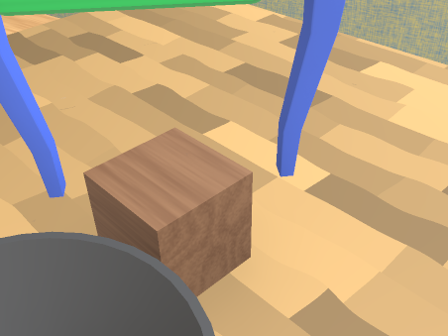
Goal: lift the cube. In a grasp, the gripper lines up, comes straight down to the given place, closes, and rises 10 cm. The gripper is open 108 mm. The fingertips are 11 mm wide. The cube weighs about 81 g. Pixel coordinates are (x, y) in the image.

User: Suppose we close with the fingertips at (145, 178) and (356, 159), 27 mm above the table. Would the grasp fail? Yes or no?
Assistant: Yes
